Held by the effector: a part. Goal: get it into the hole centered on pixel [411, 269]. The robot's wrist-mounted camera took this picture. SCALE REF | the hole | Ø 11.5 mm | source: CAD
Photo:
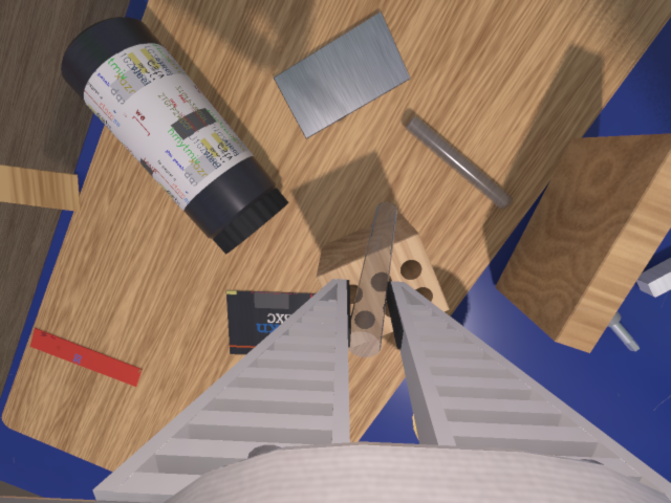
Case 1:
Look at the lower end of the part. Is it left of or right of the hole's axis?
left

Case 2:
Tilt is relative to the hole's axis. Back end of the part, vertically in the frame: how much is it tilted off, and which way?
16°, down

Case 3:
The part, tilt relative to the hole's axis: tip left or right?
right

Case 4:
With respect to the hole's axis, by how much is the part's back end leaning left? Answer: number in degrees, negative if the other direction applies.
11

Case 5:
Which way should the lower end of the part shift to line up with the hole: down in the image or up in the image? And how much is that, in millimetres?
down, 33.9 mm

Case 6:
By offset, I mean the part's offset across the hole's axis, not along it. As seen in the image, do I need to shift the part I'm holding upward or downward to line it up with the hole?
downward
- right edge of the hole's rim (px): [421, 269]
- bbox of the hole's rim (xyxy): [400, 259, 421, 279]
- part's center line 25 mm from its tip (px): [382, 236]
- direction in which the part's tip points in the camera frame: [0.20, -0.53, 0.82]
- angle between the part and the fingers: 14°
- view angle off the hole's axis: 22°
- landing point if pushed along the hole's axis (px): [383, 206]
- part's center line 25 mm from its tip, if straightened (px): [394, 220]
